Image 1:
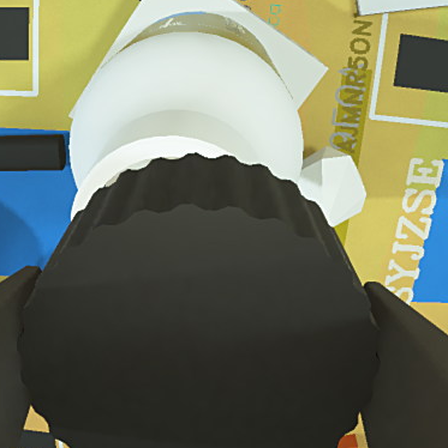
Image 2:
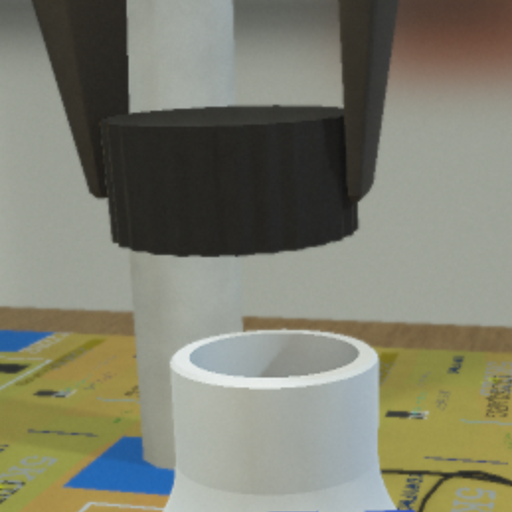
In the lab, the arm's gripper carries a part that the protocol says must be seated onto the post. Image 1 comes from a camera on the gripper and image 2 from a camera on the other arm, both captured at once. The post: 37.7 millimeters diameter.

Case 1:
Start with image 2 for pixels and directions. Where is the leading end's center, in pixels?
(236, 230)

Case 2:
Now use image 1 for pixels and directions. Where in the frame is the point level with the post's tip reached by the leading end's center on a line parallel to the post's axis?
(204, 229)

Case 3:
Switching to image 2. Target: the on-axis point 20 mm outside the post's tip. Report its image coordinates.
(271, 244)

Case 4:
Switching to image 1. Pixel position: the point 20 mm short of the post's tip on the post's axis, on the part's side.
(162, 296)

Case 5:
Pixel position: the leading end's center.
(200, 295)

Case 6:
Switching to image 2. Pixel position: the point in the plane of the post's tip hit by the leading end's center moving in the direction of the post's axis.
(240, 355)

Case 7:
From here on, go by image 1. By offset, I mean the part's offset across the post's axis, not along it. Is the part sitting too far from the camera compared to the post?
No

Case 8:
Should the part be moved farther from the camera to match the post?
Yes

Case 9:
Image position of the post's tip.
(171, 237)

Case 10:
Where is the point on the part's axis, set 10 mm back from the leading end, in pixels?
(199, 333)

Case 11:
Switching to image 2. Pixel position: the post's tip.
(274, 353)

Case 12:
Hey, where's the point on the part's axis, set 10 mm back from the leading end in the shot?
(232, 172)

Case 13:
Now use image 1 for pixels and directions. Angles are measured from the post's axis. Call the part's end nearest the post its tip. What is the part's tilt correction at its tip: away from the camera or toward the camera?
The tip needs 3° toward the camera.

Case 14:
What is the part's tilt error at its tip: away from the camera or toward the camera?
The tip is off by 3° away from the camera.
